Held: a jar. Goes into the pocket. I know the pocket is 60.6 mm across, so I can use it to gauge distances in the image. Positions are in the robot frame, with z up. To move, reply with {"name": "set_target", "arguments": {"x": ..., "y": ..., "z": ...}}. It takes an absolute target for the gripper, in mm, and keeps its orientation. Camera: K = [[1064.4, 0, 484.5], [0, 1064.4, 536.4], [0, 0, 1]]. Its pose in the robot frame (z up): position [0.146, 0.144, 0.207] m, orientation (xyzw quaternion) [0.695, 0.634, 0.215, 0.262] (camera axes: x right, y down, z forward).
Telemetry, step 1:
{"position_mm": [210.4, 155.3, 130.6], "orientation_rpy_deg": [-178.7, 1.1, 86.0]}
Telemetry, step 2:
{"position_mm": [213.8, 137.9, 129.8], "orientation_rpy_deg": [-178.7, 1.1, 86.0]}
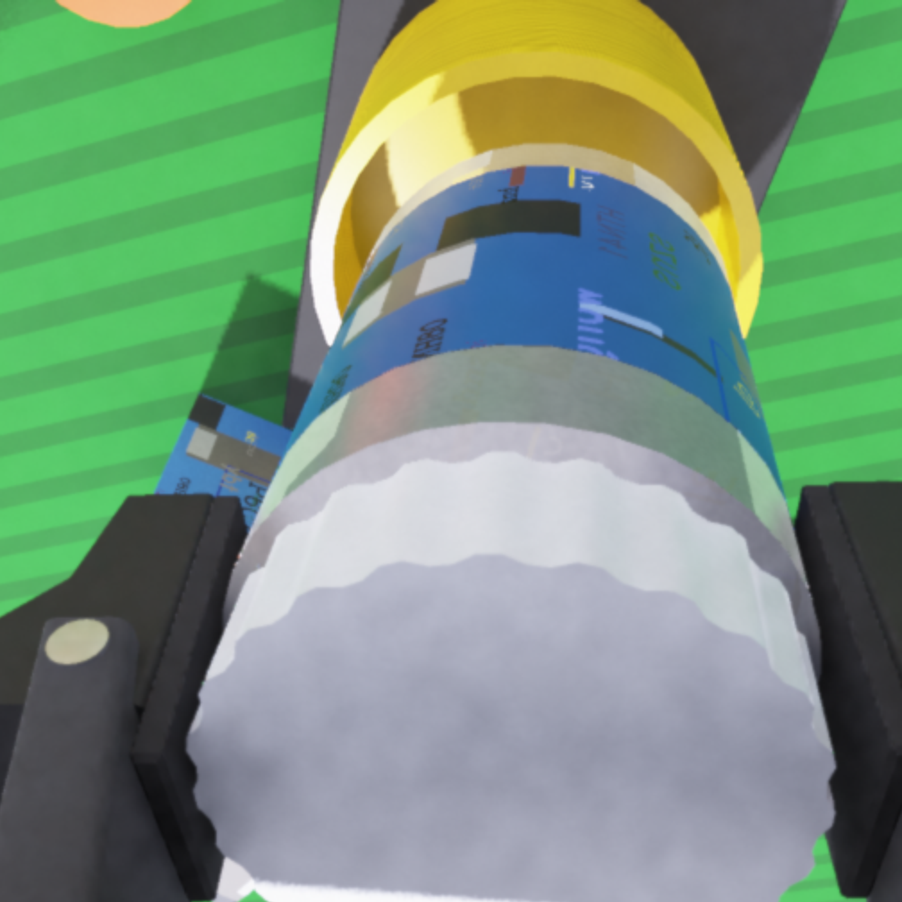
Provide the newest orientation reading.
[-178.7, 1.1, 86.0]
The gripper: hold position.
{"name": "set_target", "arguments": {"x": 213.8, "y": 137.9, "z": 129.8}}
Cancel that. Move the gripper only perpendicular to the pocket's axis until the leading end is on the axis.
{"name": "set_target", "arguments": {"x": 214.8, "y": 136.6, "z": 129.8}}
